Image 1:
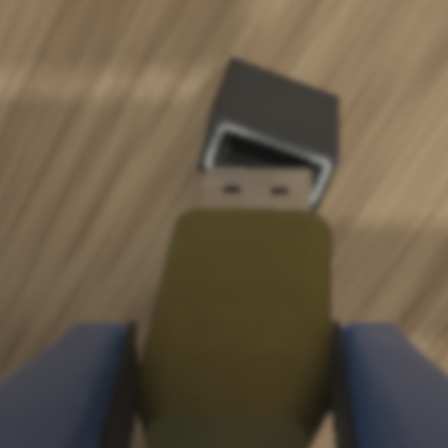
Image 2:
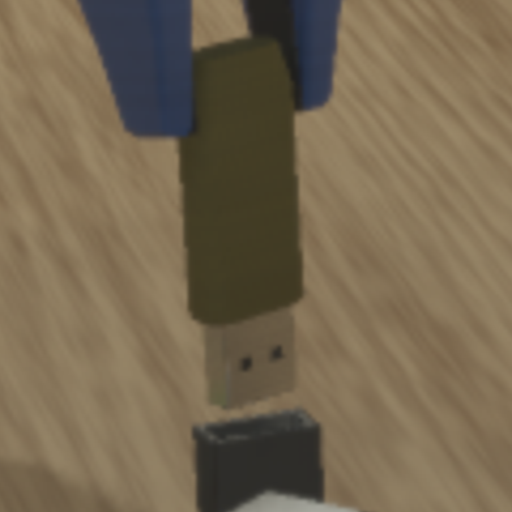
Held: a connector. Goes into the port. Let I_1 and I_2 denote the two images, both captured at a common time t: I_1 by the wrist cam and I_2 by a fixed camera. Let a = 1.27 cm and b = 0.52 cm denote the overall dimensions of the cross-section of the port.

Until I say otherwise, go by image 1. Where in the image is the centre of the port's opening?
(267, 165)

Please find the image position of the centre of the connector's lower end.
(259, 185)

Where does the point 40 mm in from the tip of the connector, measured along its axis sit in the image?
(232, 393)

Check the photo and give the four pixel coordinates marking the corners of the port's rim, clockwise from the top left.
(224, 127), (326, 164), (309, 201), (209, 165)

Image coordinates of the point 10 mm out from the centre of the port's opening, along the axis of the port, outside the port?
(262, 205)

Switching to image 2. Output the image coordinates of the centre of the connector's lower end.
(252, 396)

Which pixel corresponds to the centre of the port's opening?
(256, 425)

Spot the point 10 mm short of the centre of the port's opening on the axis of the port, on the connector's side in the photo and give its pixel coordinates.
(252, 354)

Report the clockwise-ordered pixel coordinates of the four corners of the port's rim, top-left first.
(204, 427), (294, 412), (309, 424), (217, 439)

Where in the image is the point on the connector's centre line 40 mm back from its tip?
(234, 99)

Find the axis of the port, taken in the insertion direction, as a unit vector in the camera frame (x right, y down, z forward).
[-0.01, 0.90, 0.45]

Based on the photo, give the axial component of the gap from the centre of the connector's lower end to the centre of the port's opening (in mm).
4.4 mm

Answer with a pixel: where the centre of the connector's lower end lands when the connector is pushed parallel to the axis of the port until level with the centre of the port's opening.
(254, 428)

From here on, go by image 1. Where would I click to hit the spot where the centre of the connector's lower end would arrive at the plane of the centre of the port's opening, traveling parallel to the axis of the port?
(261, 168)

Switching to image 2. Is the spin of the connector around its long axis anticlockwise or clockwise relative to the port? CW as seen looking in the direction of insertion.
anticlockwise
